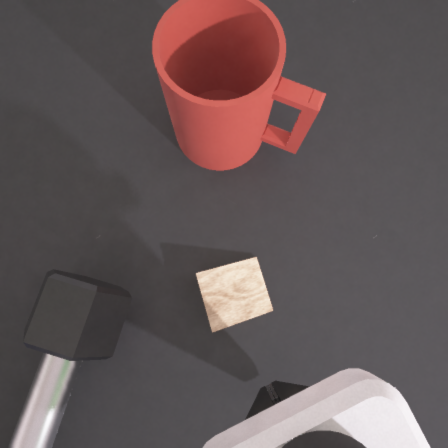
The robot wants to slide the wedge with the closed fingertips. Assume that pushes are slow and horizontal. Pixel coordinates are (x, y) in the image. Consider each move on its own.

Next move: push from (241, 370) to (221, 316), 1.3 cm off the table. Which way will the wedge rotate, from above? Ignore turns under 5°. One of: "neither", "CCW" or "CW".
CW

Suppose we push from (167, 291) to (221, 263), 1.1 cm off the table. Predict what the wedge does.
It slides, and turns clockwise by about 45° (seen from above).

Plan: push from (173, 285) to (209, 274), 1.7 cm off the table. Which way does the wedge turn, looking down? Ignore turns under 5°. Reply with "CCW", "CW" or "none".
CW

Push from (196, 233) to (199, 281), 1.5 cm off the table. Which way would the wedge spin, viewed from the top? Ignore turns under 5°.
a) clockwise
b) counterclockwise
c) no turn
b

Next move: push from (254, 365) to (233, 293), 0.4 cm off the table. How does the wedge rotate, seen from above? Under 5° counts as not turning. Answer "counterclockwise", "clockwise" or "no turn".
counterclockwise

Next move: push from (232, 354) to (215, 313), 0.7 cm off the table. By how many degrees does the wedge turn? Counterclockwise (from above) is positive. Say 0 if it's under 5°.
-13

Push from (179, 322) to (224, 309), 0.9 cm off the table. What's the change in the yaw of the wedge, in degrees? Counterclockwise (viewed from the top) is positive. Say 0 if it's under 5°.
18

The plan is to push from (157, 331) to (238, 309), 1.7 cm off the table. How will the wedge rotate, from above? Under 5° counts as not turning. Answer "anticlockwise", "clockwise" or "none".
anticlockwise
